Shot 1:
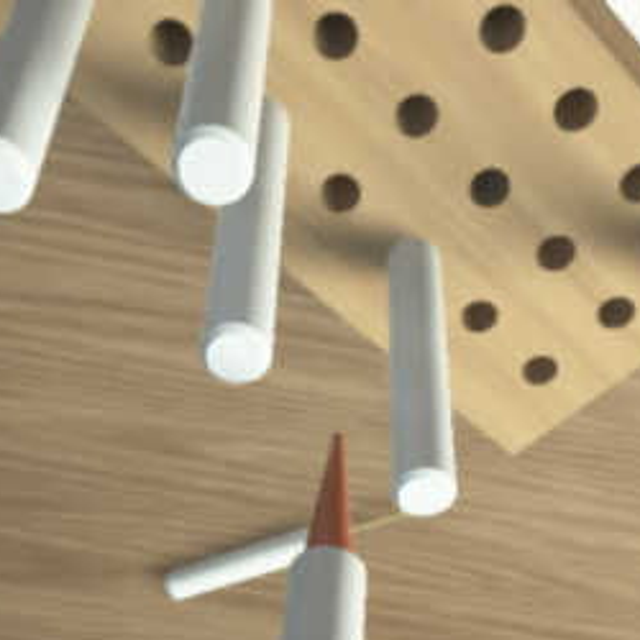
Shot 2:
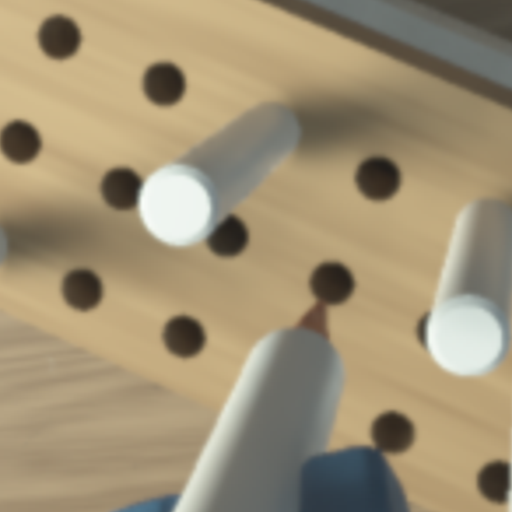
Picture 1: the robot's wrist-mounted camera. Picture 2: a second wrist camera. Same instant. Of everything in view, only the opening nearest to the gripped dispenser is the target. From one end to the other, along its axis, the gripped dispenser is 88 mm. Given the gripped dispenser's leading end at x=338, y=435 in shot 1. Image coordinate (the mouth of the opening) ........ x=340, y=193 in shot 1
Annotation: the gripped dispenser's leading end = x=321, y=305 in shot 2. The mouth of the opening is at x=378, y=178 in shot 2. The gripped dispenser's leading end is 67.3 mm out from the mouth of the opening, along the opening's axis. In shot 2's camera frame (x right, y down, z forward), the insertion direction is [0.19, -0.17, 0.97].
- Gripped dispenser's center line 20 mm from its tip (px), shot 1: x=329, y=537
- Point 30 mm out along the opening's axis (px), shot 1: x=338, y=294
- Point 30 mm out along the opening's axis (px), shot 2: x=355, y=216
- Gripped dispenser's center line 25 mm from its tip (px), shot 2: x=297, y=371
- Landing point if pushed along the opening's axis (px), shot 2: x=381, y=197
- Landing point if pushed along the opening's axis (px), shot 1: x=343, y=177

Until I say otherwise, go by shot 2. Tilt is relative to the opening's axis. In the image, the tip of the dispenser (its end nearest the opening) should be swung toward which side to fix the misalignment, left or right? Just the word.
right

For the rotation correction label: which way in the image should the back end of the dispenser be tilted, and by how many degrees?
Left, 3°

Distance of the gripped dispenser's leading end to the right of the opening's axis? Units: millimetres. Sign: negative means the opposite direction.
1

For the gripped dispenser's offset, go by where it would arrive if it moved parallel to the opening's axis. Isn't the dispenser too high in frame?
No

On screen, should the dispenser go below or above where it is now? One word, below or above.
above

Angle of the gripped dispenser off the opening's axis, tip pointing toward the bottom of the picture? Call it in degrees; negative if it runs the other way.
0

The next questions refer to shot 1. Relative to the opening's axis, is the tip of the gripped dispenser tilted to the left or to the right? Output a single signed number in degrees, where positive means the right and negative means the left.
2
